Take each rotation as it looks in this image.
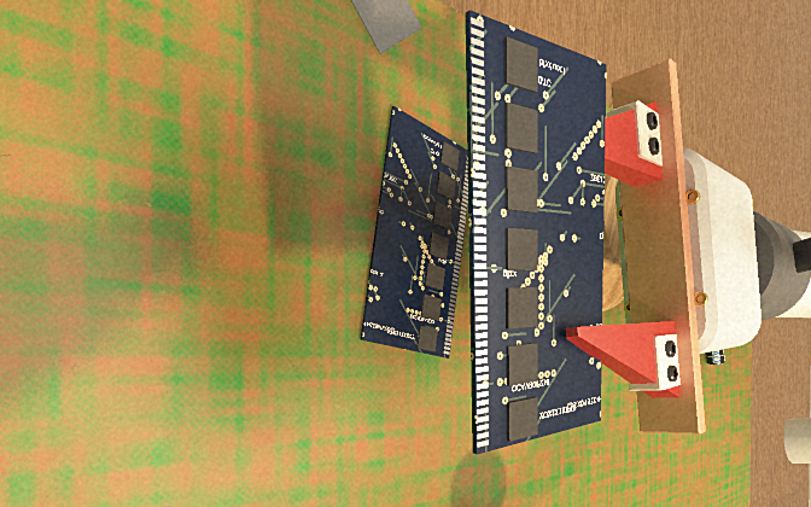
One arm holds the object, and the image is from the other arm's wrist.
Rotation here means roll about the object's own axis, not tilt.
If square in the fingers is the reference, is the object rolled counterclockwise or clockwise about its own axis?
clockwise
